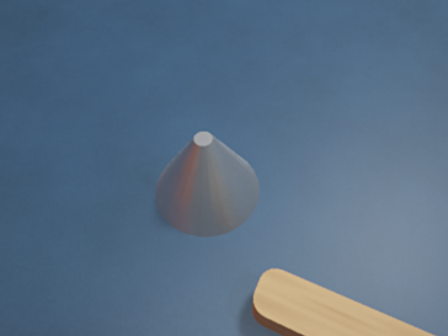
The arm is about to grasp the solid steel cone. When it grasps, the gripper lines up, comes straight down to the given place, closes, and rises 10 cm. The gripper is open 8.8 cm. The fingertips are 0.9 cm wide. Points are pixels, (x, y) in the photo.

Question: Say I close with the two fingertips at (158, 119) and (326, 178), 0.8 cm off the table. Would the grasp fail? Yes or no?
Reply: Yes
